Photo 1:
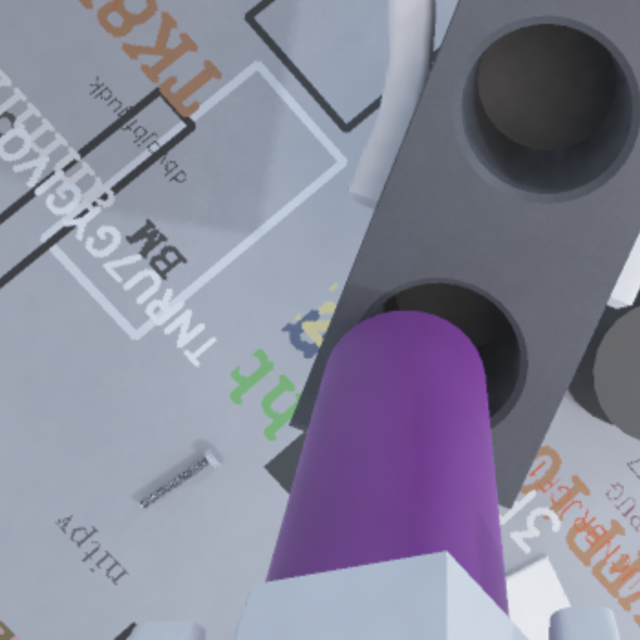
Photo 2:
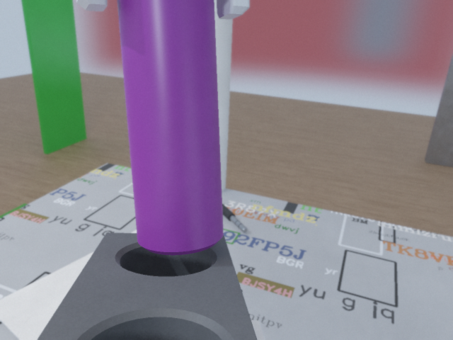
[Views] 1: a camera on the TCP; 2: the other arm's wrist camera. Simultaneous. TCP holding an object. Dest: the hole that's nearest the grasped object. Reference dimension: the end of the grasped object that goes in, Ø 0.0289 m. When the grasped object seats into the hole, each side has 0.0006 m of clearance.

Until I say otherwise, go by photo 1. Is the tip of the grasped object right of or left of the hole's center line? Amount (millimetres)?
Left, 4.8 mm

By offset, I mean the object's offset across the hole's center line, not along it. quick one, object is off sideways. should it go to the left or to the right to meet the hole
to the right

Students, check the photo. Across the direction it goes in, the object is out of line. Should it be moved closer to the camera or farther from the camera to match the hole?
Closer

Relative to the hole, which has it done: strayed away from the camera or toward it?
away

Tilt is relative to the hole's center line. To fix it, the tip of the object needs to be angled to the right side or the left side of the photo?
It needs to be angled to the right side.

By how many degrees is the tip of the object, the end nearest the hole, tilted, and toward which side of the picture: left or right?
6° to the left
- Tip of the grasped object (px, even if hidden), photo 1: (405,382)
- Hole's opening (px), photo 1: (439,362)
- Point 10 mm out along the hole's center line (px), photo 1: (432,385)
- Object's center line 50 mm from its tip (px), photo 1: (391,540)
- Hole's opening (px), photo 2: (167,255)
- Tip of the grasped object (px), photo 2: (181,239)
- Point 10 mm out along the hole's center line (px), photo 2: (168,226)
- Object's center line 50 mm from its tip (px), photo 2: (172,89)
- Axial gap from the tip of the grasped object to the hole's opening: 3.9 mm
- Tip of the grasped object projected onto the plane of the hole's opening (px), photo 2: (180,251)
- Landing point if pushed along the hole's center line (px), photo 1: (408,373)
